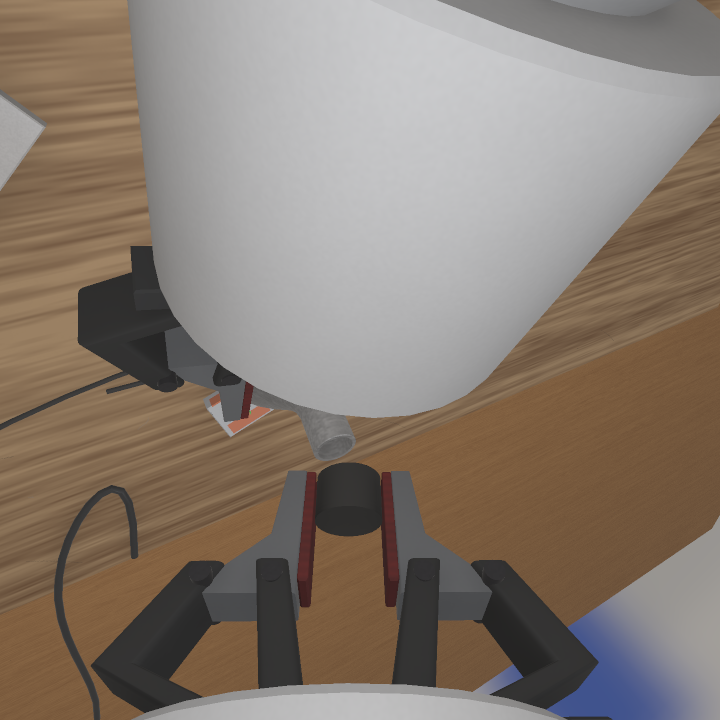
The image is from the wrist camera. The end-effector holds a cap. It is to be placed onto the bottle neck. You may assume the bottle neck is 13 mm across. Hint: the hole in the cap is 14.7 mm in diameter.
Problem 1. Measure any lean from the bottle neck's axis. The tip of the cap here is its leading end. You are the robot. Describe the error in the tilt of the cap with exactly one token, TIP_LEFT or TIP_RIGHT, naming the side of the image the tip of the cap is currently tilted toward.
TIP_RIGHT
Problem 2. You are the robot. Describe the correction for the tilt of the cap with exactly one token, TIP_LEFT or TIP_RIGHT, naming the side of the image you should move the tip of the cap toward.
TIP_LEFT
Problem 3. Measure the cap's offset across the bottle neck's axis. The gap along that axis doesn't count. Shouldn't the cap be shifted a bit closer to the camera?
No
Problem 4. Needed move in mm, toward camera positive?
-2 mm
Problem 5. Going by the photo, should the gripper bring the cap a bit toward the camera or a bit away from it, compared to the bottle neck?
A bit away from the camera, 2 mm.
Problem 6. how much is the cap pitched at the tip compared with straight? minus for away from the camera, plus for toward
-7.5°
